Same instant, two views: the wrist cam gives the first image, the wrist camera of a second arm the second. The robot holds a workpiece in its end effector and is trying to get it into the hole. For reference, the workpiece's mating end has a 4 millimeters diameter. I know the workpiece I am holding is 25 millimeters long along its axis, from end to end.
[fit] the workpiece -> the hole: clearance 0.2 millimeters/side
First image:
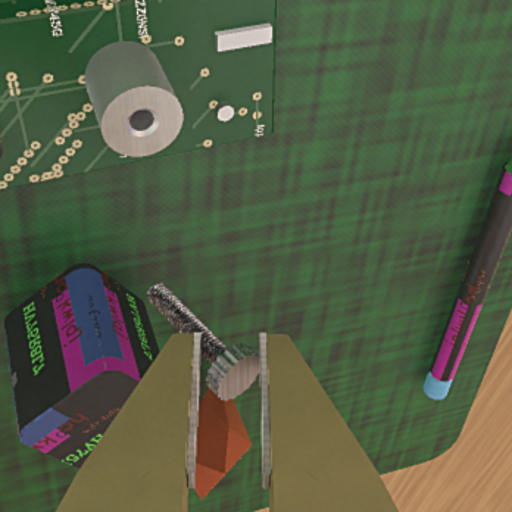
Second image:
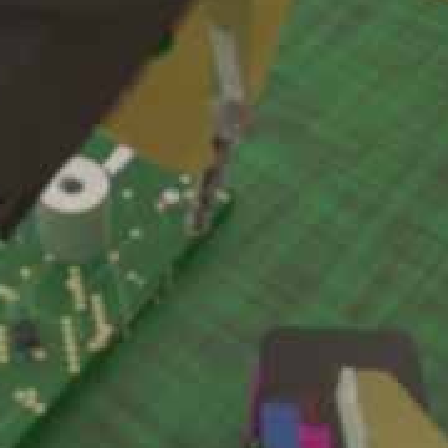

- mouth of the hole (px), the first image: (142, 122)
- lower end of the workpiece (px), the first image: (155, 291)
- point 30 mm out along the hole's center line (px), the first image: (190, 237)
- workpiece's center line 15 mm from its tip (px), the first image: (204, 341)
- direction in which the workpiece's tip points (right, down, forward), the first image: [-0.63, -0.50, 0.59]
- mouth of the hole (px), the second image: (72, 183)
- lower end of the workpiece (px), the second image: (195, 227)
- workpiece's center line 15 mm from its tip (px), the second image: (216, 157)
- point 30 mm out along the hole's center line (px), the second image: (68, 74)
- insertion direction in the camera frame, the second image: [0.01, 0.69, 0.72]
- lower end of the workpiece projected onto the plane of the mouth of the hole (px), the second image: (192, 263)
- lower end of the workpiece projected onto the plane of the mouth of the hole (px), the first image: (142, 253)
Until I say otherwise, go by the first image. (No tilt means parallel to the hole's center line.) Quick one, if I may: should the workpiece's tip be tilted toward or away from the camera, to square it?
Away
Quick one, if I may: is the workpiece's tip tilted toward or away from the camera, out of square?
Toward
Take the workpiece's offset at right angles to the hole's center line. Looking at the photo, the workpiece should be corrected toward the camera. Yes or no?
Yes
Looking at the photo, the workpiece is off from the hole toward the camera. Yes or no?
No
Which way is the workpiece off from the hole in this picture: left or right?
left
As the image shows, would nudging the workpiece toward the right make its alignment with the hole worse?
No
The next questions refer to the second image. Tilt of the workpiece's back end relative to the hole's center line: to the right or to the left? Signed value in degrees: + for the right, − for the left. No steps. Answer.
11.8
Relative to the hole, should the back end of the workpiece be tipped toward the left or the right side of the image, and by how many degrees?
Toward the left side, 11.8 degrees
